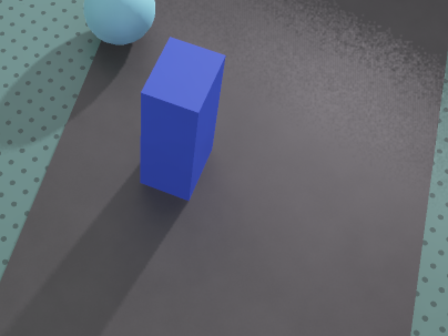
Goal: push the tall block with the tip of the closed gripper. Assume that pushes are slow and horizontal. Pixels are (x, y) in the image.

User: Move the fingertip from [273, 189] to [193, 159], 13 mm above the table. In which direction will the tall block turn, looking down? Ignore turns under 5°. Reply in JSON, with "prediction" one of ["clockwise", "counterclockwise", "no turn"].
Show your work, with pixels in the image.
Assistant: In the image, it goes mostly left.
The center of mass is at [179, 123]. Projected to the push's height, it's at [177, 154].
The push's line passes through the center of mass.
Pushing left, through the center of mass, slides it with almost no turn.
Answer: {"prediction": "no turn"}
